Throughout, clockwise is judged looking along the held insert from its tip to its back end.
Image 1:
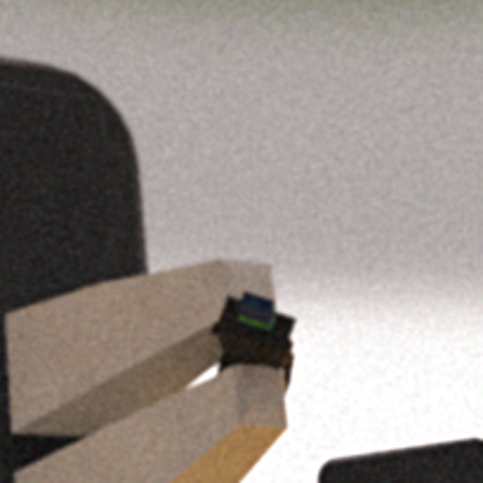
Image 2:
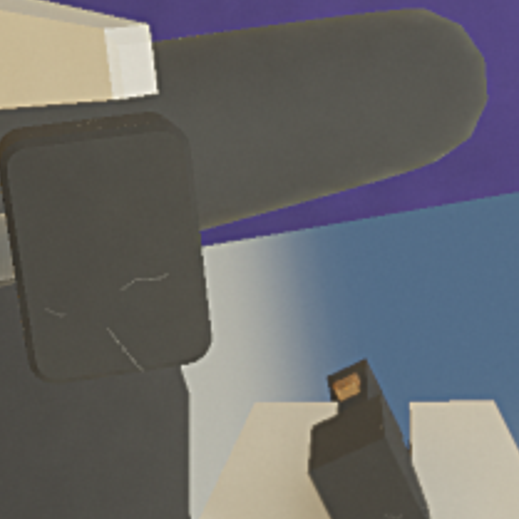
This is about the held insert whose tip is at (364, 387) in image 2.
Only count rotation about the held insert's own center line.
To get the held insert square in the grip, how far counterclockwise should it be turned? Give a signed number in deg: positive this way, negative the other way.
25

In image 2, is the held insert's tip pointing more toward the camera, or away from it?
Away
